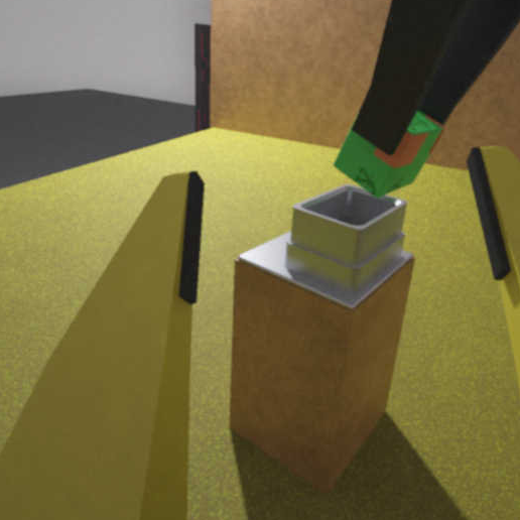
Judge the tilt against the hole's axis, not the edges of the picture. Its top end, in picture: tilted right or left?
right

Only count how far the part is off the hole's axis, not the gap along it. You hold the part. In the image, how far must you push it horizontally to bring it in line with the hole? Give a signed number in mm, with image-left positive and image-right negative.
+9.7 mm

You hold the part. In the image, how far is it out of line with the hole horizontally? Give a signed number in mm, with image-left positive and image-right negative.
-9.7 mm

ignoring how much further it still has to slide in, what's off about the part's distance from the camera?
it's too far

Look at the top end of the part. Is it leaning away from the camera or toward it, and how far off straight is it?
Toward the camera, 7 degrees
